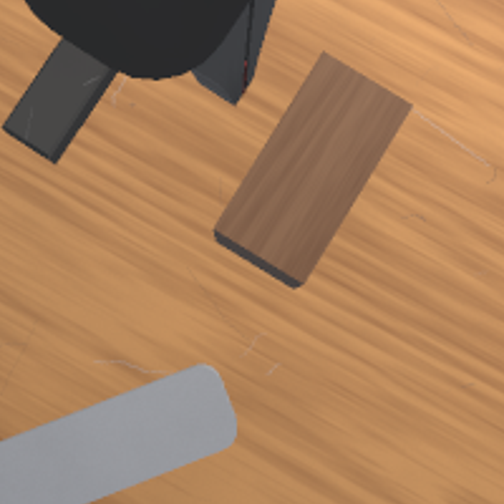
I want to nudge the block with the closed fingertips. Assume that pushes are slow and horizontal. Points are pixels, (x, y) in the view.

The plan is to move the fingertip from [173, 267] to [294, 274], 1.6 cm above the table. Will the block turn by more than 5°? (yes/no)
yes
